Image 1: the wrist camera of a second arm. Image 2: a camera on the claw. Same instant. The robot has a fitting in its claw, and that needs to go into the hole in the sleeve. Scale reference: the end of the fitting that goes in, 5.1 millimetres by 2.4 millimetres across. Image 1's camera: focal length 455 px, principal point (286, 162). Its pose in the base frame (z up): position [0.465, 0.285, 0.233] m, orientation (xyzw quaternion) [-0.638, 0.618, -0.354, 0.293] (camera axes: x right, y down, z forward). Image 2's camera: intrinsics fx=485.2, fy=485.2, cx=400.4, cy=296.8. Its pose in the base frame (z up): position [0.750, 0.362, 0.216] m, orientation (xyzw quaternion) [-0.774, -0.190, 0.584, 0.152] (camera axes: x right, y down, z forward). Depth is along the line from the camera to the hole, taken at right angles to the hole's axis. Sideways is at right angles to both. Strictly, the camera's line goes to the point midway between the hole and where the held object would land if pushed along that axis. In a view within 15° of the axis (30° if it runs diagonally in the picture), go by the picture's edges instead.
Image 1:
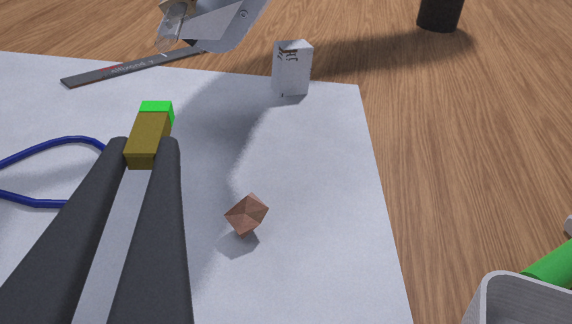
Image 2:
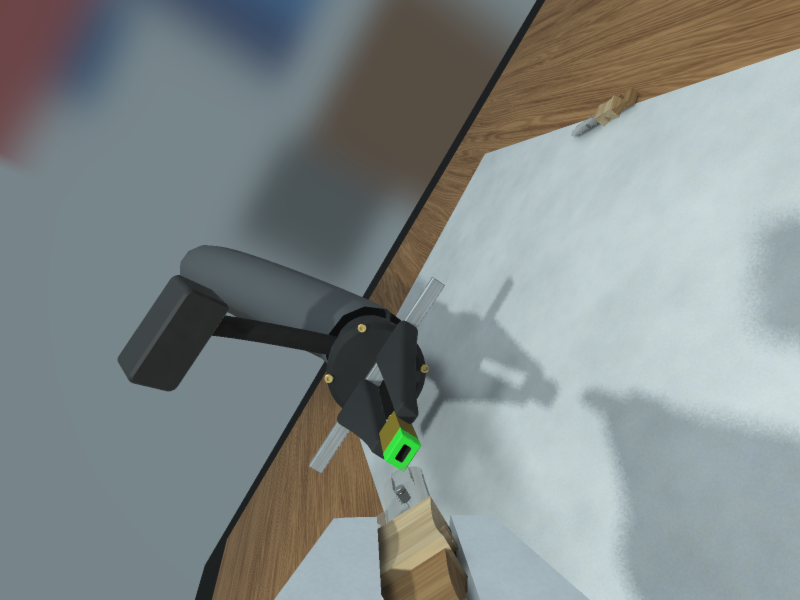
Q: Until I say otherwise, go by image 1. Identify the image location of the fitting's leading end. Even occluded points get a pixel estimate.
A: (163, 48)
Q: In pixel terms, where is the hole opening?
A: (159, 108)
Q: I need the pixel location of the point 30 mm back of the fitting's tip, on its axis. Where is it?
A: (176, 10)
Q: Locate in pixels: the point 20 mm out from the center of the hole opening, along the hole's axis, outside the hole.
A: (169, 76)
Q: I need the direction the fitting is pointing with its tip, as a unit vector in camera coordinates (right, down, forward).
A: [0.00, 0.72, -0.69]
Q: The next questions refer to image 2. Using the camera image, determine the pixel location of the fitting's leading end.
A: (400, 473)
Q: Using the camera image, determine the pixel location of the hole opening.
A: (403, 453)
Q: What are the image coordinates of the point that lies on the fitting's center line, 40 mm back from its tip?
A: (419, 562)
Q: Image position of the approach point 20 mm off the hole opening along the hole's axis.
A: (411, 479)
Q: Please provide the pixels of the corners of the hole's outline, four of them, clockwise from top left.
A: (404, 443), (411, 448), (402, 463), (394, 458)
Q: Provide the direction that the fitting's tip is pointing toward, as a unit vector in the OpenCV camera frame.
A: [-0.08, -0.03, 1.00]
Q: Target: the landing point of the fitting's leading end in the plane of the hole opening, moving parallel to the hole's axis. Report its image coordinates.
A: (390, 435)
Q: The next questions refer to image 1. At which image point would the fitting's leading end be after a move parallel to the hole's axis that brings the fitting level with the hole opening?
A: (147, 93)
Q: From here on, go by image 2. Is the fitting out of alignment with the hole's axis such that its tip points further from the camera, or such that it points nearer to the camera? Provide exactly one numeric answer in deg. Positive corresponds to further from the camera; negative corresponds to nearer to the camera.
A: 2
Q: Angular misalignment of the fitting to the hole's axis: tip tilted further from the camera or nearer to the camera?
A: Further
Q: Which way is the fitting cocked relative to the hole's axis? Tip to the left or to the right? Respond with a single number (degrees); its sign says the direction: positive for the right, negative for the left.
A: 1
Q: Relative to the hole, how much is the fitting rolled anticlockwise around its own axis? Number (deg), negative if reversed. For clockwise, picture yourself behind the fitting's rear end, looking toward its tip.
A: -26
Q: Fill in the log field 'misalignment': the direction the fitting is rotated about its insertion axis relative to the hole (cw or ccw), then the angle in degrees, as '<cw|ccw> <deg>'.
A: cw 26
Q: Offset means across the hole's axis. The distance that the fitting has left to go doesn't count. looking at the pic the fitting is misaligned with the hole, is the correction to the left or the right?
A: to the right
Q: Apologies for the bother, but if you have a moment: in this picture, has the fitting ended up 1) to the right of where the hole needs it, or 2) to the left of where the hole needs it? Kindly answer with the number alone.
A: 2
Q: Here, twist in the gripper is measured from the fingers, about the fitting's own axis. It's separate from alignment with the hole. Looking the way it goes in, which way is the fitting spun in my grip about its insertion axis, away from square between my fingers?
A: Counterclockwise
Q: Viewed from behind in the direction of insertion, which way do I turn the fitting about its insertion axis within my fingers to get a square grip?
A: Clockwise
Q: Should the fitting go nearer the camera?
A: No
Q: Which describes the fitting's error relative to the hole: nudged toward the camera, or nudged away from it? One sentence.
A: It's nudged toward the camera.
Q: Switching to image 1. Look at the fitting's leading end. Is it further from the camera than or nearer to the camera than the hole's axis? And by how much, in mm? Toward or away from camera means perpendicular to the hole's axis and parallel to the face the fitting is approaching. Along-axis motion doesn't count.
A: Nearer, 4.7 mm
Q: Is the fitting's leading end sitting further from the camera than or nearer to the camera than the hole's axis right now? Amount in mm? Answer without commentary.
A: Nearer, 4.7 mm
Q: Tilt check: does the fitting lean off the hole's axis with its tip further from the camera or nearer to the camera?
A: Further
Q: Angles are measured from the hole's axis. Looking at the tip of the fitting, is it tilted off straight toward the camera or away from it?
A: Away
